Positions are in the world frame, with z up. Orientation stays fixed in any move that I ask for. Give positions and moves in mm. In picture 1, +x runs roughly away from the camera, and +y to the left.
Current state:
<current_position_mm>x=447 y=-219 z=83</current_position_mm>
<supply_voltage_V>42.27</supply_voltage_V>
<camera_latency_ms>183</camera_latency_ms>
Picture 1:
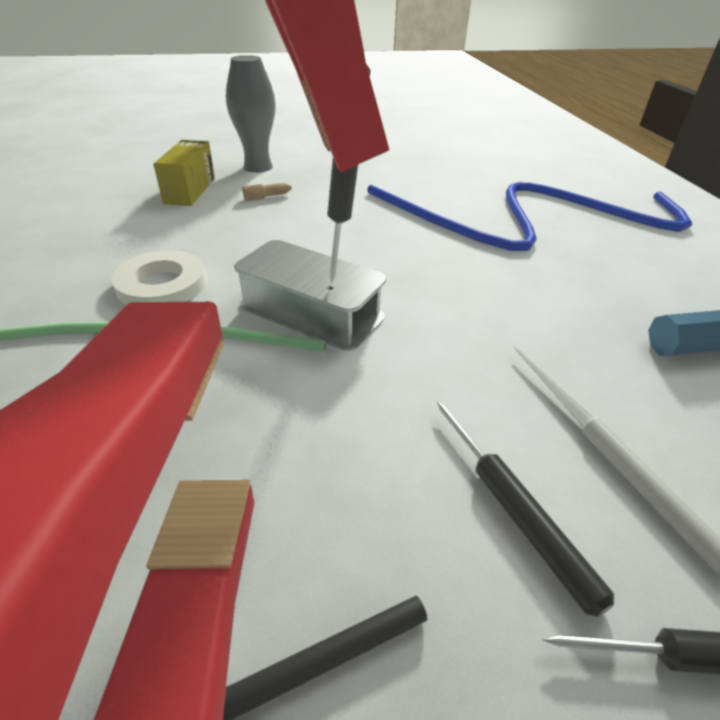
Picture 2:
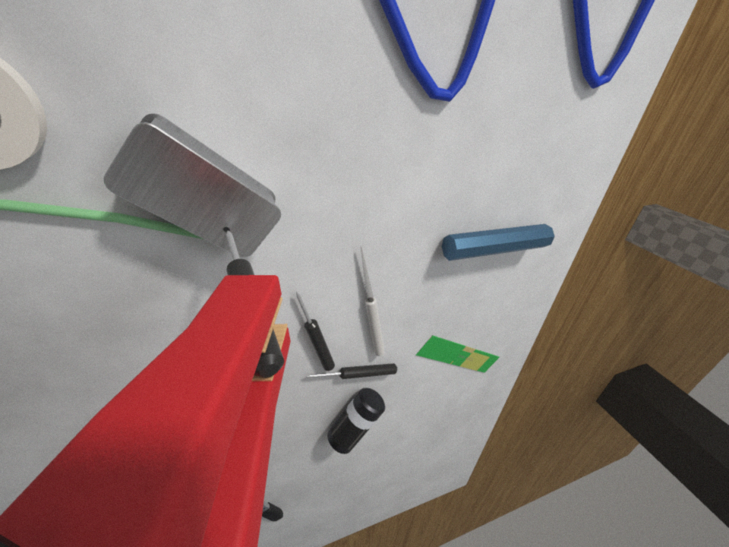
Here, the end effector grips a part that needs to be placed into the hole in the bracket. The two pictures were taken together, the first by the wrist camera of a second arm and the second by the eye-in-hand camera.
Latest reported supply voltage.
42.27 V

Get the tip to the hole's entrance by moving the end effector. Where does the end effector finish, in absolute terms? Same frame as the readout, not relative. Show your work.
Now at x=447 y=-219 z=83
Move by x=-1 y=1 z=-2
x: 447 - 1 = 446
y: -219 + 1 = -218
z: 83 - 2 = 81
Answer: x=446 y=-218 z=81
